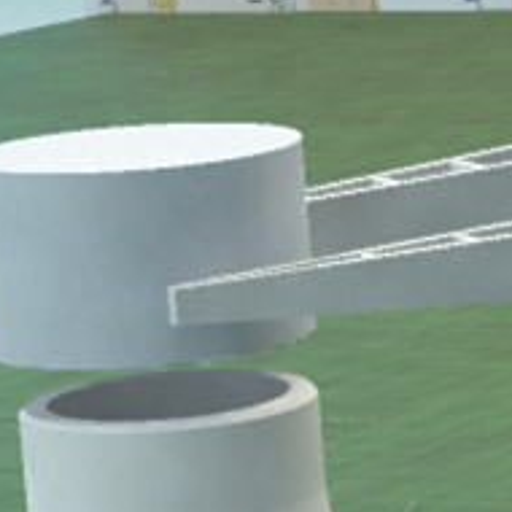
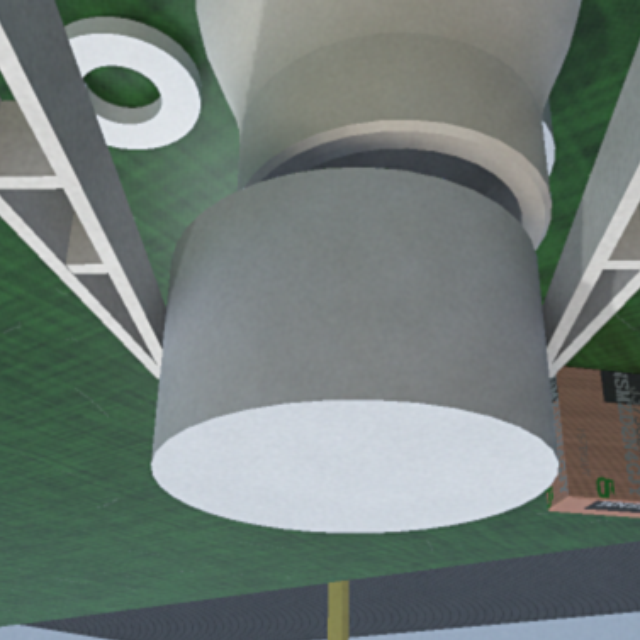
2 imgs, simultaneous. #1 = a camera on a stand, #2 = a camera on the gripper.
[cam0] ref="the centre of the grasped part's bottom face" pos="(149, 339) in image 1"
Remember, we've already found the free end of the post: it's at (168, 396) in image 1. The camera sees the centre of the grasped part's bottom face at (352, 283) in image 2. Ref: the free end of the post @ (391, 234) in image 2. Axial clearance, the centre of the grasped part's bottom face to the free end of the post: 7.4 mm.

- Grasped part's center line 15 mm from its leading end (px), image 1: (140, 232)
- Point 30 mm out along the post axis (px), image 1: (149, 180)
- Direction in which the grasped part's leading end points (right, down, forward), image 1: [0.06, 0.97, 0.23]
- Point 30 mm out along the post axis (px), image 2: (395, 447)
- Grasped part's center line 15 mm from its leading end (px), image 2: (352, 388)
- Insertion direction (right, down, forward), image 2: [0.02, -0.92, 0.40]
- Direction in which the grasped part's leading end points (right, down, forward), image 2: [0.01, -0.92, 0.40]
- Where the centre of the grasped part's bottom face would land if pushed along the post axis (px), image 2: (352, 235)
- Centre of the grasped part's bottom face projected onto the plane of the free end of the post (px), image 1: (154, 391)

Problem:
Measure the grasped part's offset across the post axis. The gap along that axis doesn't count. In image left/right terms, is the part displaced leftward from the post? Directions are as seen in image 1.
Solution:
Yes

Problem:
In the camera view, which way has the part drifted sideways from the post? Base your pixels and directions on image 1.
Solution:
To the left

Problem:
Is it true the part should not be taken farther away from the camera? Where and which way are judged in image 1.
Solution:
Yes

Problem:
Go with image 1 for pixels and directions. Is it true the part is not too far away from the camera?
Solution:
No

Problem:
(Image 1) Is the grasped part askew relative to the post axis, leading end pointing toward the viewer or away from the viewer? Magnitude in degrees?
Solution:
Away, 0.1 degrees

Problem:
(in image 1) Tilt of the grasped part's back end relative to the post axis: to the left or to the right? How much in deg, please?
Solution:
Right, 0.1 degrees
